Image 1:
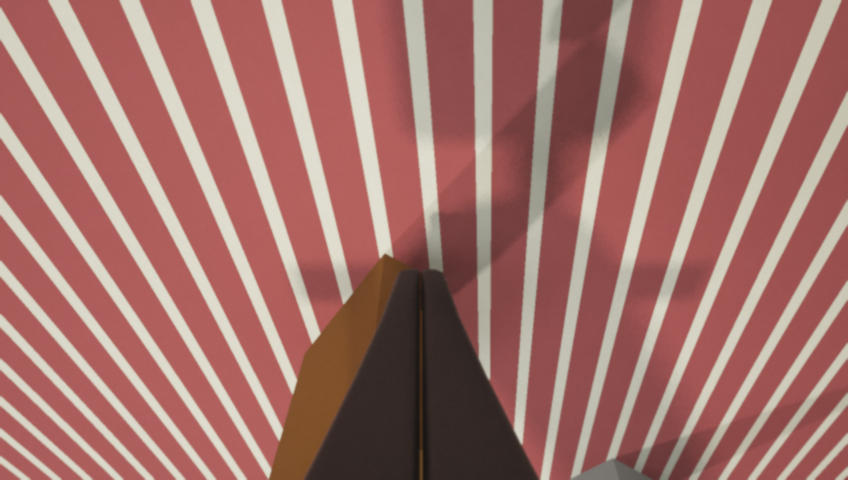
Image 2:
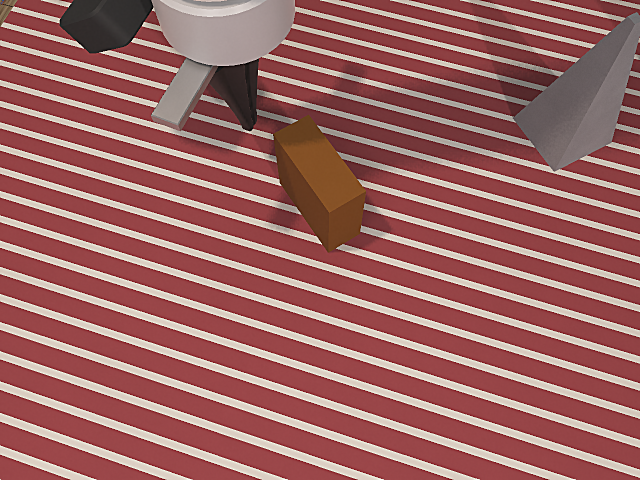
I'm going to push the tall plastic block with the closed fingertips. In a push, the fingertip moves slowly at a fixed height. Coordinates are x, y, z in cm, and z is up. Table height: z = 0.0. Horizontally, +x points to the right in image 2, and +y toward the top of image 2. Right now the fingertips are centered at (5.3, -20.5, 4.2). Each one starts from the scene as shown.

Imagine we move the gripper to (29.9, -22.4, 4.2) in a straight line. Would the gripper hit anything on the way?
Yes.

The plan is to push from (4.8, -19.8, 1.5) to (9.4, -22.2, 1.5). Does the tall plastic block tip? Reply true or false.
false

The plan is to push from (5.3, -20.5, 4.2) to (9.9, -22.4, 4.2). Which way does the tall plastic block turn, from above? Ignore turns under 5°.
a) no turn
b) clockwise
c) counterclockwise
b
